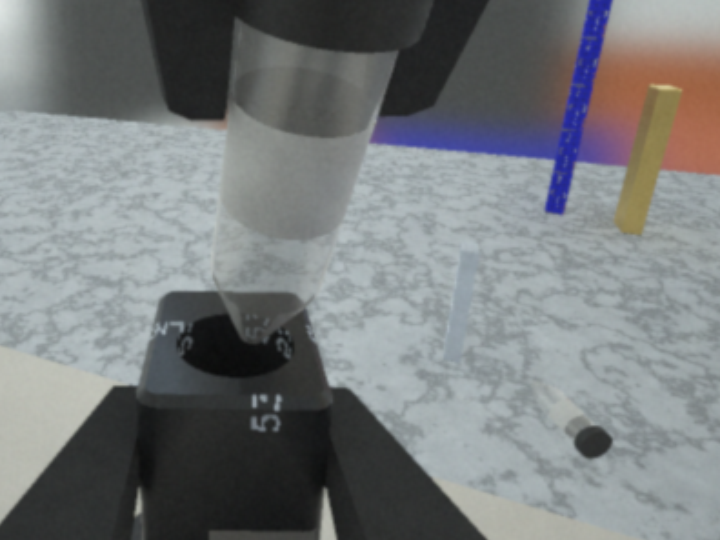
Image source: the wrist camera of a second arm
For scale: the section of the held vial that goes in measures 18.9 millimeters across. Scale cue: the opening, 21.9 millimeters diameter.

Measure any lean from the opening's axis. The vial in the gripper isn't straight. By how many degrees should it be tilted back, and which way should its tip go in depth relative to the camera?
21°, tip toward the camera

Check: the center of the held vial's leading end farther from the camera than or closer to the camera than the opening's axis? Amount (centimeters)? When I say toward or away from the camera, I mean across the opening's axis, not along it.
Farther, 0.17 cm

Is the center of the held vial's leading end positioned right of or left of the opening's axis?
Right

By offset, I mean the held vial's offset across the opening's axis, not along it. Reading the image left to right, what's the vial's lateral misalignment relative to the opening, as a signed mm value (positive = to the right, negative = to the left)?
+3.1 mm
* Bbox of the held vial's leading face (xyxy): [239, 323, 264, 343]
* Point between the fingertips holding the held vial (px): (298, 112)
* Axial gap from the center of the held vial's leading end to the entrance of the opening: 0.10 cm
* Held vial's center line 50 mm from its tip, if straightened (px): (260, 55)
